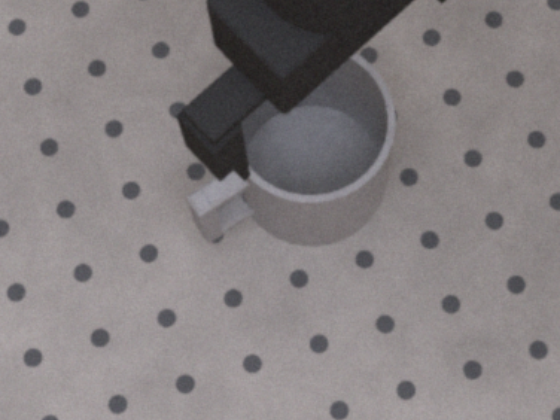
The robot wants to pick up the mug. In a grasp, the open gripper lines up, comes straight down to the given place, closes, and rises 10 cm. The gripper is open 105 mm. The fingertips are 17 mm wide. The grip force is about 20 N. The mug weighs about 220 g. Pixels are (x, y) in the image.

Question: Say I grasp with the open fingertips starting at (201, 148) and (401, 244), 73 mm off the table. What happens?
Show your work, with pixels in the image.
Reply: Way in: clear.
The fingers overlap it by 18 mm from their tips.
Width at the pads: 48 mm
Once gripped, the pads press on it head-on.
Weight: about 220 g
Center of mass: (301, 158), 27 mm horizontally from the middle of where it's gripped
The pads can hold that.
Answer: It's held firmly, and lifts cleanly.
